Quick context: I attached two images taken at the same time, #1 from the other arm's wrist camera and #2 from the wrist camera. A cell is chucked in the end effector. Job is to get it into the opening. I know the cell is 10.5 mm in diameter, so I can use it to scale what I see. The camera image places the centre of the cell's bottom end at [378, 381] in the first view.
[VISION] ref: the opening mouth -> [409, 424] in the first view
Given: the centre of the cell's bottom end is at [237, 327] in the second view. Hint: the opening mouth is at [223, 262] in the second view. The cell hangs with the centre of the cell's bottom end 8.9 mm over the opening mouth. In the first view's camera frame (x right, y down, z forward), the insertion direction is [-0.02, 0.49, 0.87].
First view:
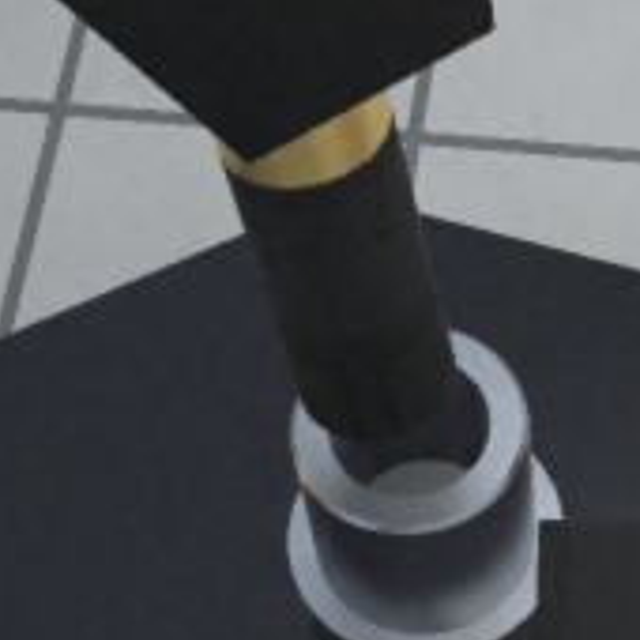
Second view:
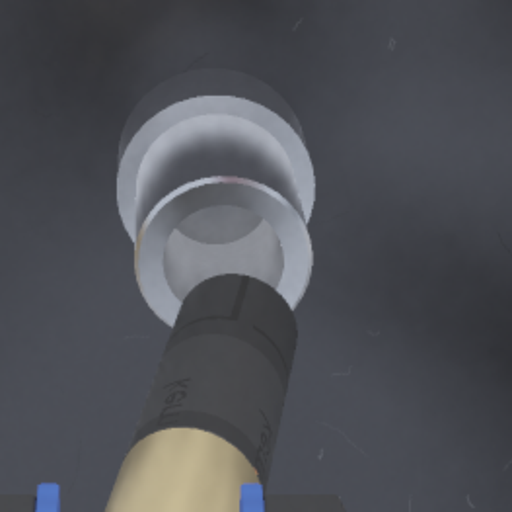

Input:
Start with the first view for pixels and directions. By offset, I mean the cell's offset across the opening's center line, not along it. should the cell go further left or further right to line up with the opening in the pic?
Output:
further right

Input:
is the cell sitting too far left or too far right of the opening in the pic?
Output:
too far left

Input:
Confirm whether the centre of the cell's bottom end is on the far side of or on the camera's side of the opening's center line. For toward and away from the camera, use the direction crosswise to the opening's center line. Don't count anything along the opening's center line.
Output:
camera's side

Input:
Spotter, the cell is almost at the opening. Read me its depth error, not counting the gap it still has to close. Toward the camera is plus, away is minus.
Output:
+1 mm

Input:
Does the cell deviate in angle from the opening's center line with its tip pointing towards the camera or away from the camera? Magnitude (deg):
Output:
towards, 10.5°

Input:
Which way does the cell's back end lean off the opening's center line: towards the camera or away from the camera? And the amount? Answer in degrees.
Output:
away, 10.5°

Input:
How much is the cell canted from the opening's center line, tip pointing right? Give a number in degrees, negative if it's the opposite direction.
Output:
+4.4

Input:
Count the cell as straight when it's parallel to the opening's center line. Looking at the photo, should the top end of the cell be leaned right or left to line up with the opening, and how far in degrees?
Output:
Right, 4.4°
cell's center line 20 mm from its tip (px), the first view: [317, 172]
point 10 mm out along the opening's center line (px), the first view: [398, 352]
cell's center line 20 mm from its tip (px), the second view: [199, 459]
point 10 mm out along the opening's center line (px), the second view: [229, 313]
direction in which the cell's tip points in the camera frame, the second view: [0.20, -0.24, 0.95]
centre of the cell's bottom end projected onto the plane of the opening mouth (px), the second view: [232, 280]
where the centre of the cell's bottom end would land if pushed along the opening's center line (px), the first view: [389, 444]
